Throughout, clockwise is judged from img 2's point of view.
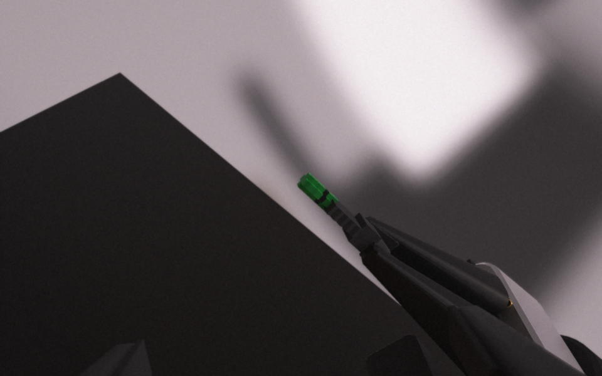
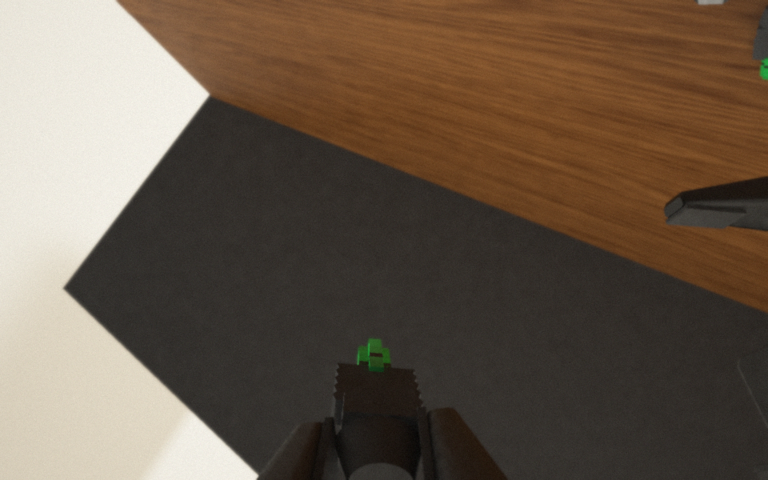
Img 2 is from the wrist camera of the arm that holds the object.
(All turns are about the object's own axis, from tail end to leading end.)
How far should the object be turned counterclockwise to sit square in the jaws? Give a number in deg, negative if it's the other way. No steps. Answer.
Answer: 13.4
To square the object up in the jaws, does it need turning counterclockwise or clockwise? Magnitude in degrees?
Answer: 13.4° counterclockwise
